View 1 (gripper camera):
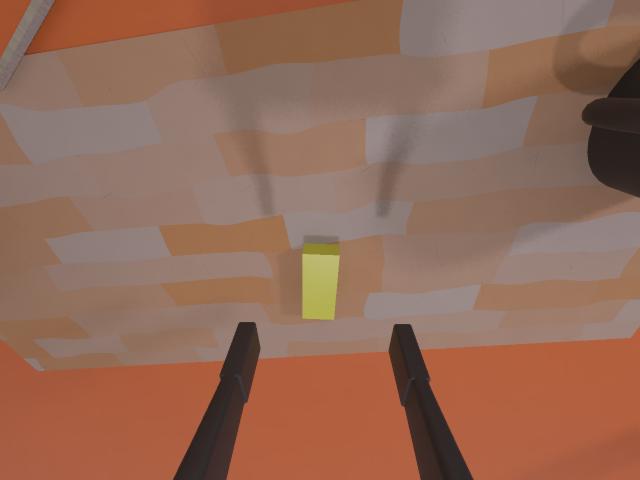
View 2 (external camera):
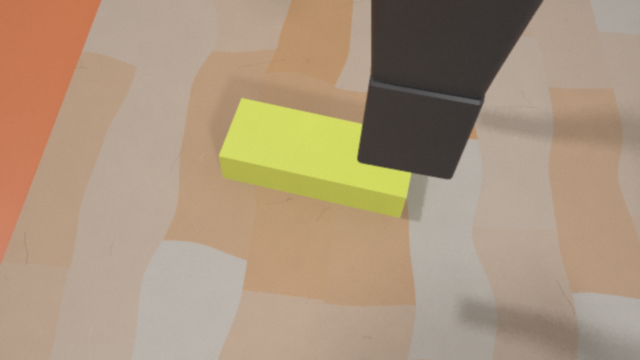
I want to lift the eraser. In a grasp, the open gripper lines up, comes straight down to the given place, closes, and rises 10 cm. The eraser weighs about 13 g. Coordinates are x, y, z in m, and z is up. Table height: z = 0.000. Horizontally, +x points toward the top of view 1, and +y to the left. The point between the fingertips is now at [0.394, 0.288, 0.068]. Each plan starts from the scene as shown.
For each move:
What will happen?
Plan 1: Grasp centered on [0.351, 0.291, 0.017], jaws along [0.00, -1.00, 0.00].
The fingers miss it, and close on air.
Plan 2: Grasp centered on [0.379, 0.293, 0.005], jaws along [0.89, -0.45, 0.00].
A finger hits the eraser on the way in.
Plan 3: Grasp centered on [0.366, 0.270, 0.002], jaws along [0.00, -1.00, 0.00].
A finger hits the eraser on the way in.
